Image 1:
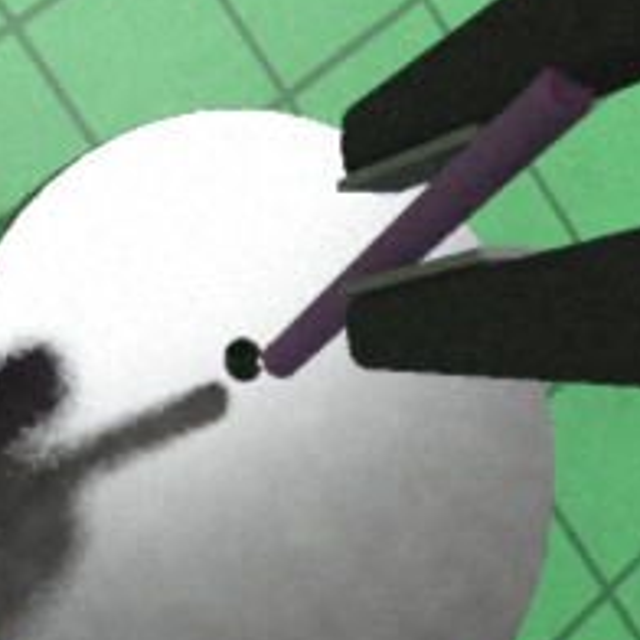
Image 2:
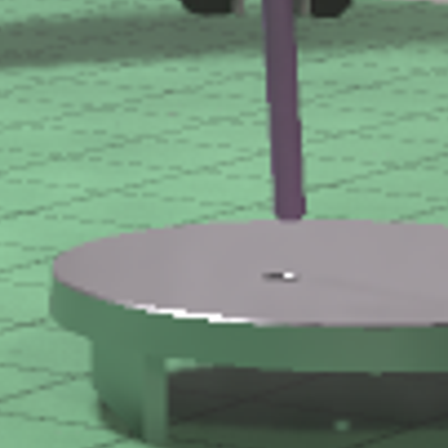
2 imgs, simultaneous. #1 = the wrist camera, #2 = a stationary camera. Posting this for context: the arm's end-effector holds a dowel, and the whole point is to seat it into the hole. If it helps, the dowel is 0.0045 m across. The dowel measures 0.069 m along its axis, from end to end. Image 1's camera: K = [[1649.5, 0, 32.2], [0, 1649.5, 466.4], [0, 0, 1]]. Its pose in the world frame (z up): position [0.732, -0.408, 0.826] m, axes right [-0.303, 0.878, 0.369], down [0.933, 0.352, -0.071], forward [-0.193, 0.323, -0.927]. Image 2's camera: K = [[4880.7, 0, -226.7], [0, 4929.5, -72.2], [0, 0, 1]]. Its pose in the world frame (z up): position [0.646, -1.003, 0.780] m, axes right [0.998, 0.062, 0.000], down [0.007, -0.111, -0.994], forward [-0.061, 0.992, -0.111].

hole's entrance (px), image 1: [243, 359]
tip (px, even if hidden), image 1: [278, 361]
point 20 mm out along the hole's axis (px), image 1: [335, 334]
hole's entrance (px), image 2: [280, 277]
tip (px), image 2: [290, 218]
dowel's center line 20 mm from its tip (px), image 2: [282, 84]
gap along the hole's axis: 8 mm
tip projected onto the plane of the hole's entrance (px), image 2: [289, 277]
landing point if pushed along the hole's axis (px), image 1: [242, 370]
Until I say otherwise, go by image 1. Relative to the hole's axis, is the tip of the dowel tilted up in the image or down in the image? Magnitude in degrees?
11.8° down
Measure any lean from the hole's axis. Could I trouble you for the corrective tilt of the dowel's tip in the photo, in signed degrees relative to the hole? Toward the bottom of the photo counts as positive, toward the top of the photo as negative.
-11.8°
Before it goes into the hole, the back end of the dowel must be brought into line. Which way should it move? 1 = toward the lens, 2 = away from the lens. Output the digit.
2
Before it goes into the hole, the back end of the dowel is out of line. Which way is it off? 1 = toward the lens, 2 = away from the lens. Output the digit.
1
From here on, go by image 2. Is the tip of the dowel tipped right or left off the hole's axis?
right
